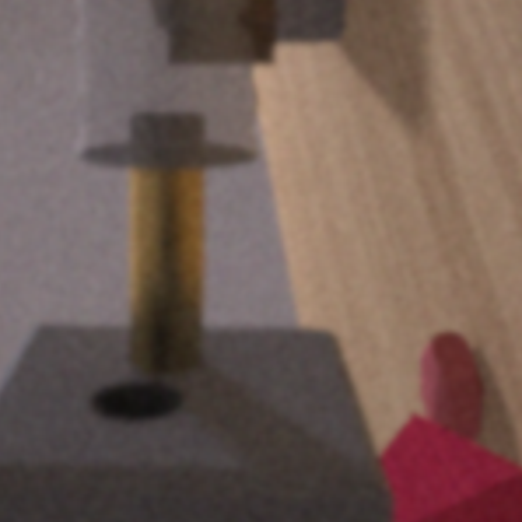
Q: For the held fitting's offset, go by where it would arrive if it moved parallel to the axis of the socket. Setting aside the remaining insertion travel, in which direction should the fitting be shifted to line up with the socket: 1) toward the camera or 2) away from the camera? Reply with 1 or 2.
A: 1
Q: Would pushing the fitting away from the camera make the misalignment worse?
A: Yes
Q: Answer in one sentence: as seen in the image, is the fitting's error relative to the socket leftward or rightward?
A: Its error is rightward.
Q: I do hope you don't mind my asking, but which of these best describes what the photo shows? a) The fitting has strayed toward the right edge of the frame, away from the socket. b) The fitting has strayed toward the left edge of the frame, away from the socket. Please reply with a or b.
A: a
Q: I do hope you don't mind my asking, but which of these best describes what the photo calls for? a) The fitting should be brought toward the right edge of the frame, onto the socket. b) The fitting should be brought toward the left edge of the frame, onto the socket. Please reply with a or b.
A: b
